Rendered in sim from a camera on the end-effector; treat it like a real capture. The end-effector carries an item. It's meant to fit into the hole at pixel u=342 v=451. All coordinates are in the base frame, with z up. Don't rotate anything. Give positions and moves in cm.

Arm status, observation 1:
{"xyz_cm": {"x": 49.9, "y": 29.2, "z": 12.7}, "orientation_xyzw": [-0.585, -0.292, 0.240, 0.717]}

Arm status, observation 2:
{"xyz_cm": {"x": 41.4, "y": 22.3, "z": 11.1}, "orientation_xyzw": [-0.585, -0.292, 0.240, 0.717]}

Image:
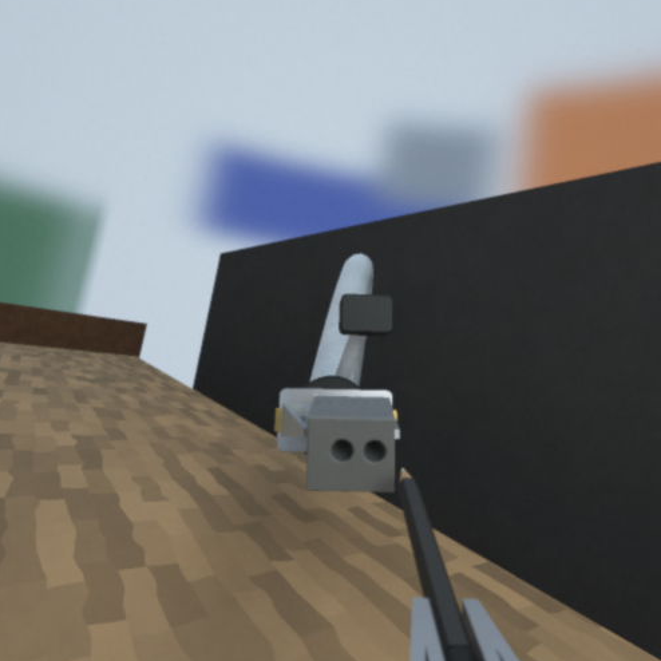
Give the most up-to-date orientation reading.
[-0.585, -0.292, 0.240, 0.717]
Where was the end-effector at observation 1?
{"x": 49.9, "y": 29.2, "z": 12.7}
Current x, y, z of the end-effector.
{"x": 41.4, "y": 22.3, "z": 11.1}
